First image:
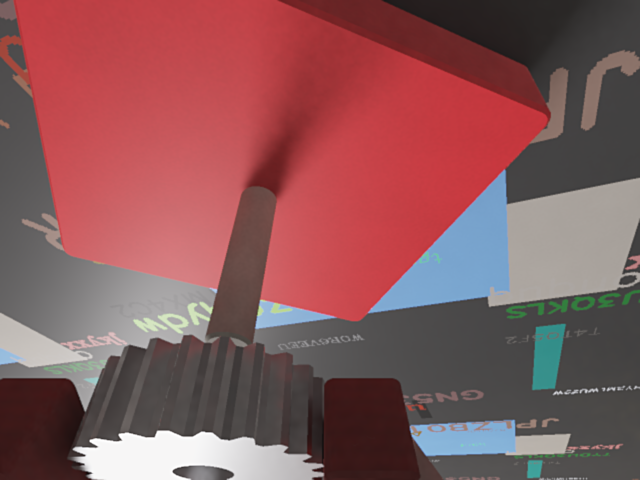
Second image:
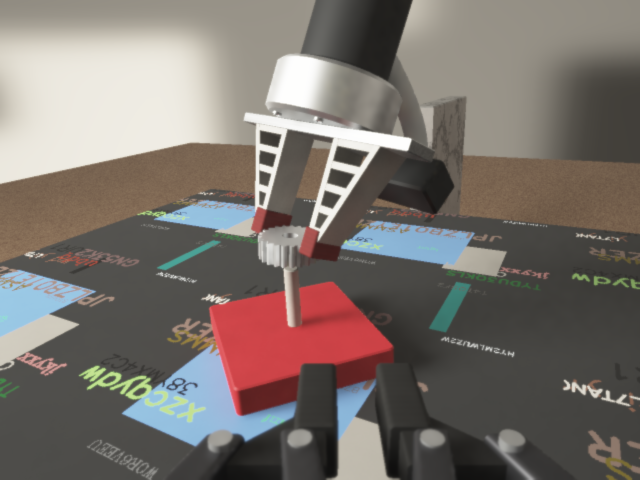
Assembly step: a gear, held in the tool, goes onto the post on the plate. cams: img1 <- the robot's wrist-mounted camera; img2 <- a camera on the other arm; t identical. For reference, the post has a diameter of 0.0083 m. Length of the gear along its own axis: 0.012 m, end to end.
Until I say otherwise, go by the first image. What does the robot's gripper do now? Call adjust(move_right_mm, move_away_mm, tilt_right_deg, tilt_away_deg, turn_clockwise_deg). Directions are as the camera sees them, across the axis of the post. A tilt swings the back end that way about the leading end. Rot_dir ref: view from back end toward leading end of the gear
adjust(0.0, 0.0, -2, 4, 0)
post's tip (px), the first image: [228, 346]
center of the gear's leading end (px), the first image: [218, 390]
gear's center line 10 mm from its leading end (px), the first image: [206, 457]
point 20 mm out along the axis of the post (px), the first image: [200, 476]
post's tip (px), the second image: [290, 268]
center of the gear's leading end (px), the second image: [289, 255]
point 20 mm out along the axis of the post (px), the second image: [288, 235]
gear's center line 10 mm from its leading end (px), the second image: [290, 239]
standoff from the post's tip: 7.7 mm
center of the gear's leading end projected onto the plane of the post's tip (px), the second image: [290, 268]
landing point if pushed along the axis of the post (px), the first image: [227, 346]
